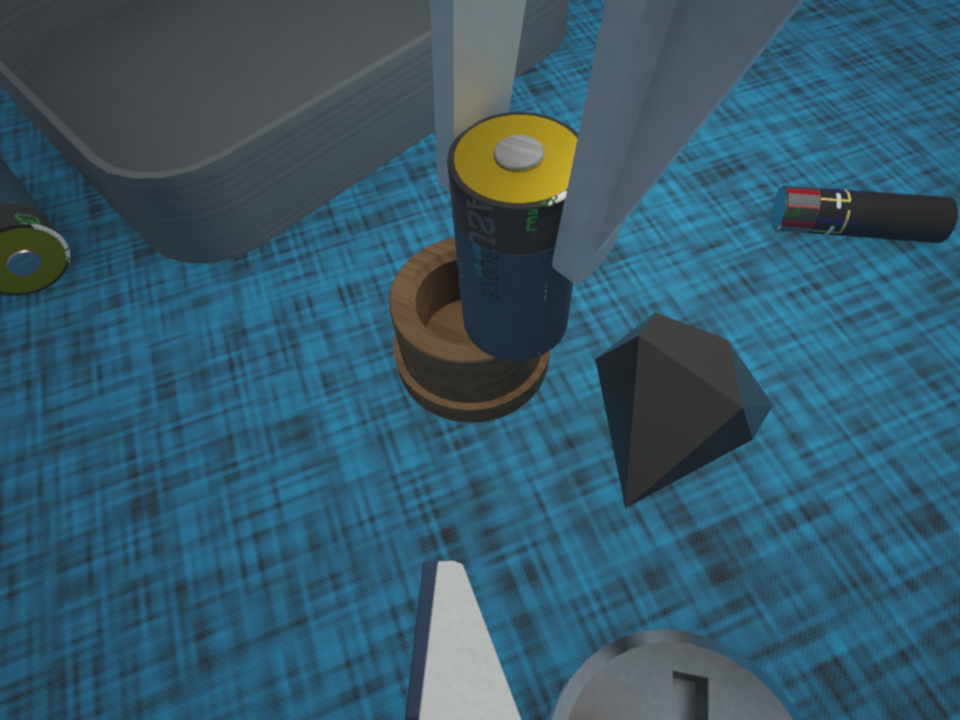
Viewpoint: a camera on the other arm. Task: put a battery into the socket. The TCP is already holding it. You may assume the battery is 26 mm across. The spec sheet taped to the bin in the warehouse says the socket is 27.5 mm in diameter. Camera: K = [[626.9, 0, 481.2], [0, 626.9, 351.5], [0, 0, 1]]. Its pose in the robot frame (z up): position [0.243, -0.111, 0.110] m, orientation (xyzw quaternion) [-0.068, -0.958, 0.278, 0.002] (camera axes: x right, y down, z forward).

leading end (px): (515, 317)
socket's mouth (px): (468, 294)
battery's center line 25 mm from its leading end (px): (516, 249)
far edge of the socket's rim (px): (467, 253)
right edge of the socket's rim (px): (521, 292)
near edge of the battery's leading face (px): (517, 361)
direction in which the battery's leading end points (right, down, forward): [0.03, 0.53, 0.85]
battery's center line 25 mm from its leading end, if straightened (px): (516, 249)
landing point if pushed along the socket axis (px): (515, 317)
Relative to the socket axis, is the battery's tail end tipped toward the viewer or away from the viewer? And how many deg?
0°
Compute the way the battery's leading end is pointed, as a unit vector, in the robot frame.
[0.00, 0.00, -1.00]
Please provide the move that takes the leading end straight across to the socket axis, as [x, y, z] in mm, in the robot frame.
[10.8, -9.0, 0.0]
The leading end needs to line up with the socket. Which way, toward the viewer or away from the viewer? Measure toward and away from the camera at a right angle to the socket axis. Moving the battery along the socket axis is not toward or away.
away
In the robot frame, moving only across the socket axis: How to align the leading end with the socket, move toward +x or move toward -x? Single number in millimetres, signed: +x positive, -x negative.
11
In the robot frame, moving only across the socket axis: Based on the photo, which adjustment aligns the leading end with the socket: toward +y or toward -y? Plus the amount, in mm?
9 mm -y
